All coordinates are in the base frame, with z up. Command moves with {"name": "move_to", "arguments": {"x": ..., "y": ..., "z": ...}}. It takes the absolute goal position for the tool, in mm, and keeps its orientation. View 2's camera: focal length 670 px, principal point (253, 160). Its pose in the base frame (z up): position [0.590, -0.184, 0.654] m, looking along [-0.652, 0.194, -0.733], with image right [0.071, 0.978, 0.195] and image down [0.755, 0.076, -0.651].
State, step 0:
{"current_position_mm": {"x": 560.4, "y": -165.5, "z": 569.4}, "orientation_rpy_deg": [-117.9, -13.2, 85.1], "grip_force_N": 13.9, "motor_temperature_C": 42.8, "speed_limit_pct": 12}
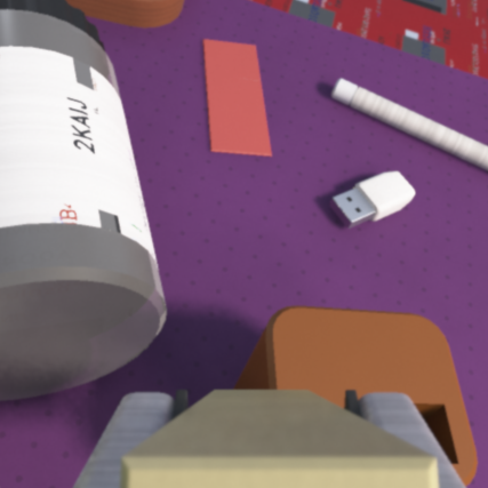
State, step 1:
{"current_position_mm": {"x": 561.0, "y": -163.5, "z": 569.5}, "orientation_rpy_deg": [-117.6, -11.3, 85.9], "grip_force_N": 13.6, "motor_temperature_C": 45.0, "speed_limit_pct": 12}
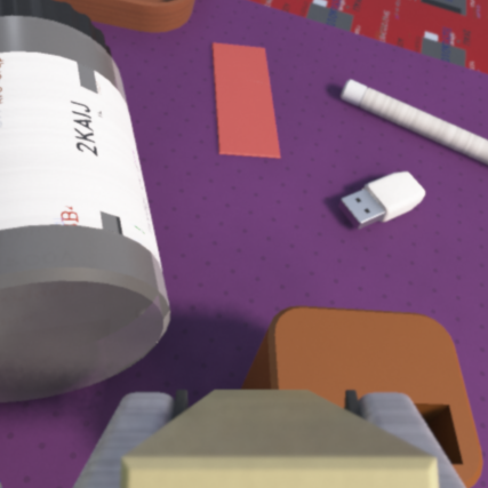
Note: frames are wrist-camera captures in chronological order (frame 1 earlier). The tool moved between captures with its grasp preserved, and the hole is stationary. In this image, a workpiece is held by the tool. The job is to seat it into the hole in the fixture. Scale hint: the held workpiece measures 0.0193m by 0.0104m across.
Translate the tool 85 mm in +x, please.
{"name": "move_to", "arguments": {"x": 646.0, "y": -163.5, "z": 569.5}}
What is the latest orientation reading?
[-117.6, -11.3, 85.9]
